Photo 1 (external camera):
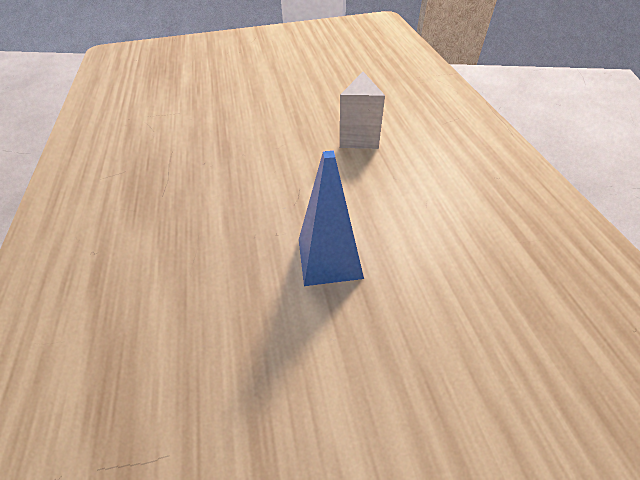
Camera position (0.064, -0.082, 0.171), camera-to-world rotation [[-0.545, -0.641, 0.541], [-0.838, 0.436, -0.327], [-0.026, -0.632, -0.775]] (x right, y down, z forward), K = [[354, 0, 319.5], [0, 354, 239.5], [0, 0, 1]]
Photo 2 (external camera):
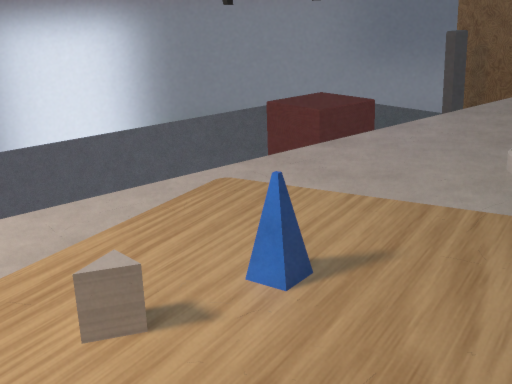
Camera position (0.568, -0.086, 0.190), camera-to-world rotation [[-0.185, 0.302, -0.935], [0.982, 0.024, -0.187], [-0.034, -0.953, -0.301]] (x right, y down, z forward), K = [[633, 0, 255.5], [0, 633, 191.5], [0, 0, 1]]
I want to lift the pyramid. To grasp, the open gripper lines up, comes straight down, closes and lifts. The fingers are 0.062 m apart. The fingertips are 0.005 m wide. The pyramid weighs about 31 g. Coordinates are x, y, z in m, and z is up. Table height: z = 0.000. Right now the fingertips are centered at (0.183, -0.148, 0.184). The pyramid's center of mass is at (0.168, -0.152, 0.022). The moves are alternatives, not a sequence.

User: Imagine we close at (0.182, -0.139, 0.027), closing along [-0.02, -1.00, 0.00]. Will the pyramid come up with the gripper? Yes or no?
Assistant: No

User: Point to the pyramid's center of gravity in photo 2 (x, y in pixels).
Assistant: (278, 247)

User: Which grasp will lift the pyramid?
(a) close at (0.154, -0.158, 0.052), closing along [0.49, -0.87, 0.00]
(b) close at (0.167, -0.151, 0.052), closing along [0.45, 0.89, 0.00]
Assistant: (b)

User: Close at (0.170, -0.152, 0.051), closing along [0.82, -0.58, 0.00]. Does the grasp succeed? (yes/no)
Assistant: yes

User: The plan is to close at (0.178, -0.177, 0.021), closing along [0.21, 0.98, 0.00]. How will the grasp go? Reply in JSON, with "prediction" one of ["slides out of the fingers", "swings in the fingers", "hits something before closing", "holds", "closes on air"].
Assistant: {"prediction": "hits something before closing"}

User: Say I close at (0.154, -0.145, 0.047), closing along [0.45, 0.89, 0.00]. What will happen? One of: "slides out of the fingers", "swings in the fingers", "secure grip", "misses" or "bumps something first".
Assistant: misses

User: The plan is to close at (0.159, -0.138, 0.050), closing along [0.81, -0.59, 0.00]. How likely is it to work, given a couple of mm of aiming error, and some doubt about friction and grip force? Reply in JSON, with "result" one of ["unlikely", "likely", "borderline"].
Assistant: {"result": "borderline"}
